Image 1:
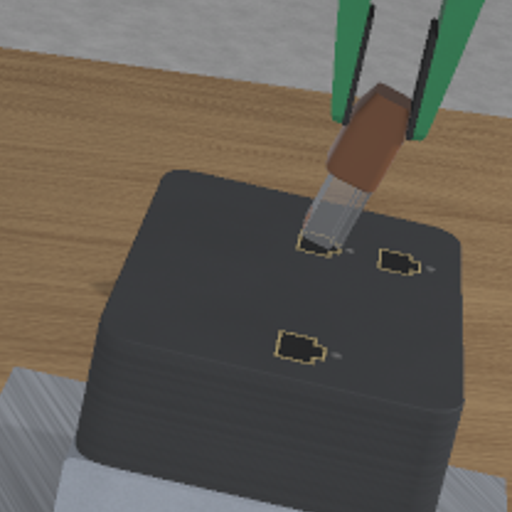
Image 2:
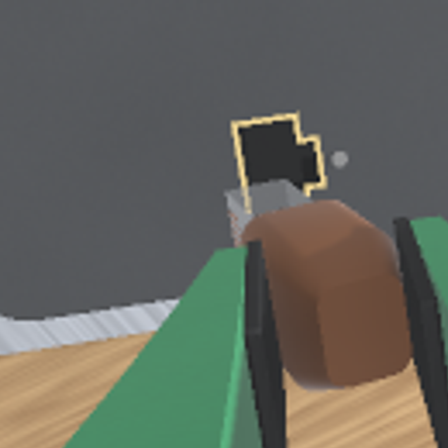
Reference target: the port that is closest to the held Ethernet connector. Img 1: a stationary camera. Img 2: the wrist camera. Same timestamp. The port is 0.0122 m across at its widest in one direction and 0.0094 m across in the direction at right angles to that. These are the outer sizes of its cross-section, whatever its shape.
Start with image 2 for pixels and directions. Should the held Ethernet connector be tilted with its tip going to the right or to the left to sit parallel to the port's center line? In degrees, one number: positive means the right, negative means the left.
15

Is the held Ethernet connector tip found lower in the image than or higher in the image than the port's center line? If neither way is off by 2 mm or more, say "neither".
neither

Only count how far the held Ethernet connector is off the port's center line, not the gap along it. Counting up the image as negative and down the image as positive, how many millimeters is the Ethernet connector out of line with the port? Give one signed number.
+0.9 mm

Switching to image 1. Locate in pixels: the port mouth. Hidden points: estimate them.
(296, 347)

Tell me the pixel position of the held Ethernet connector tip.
(316, 233)

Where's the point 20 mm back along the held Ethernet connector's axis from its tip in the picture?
(361, 153)

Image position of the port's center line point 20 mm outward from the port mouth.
(316, 261)

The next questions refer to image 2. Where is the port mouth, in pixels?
(272, 168)

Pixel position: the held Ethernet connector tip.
(263, 235)

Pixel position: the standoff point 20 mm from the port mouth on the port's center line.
(273, 211)

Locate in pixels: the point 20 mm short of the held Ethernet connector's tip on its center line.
(317, 286)

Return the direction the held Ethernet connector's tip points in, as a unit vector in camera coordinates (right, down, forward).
[-0.34, -0.20, 0.92]

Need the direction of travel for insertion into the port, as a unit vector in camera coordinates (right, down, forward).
[-0.08, -0.24, 0.97]

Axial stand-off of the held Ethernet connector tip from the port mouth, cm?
2.63 cm

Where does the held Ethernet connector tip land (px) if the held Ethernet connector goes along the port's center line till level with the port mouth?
(263, 175)

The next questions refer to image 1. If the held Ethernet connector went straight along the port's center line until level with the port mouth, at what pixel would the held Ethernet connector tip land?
(289, 347)
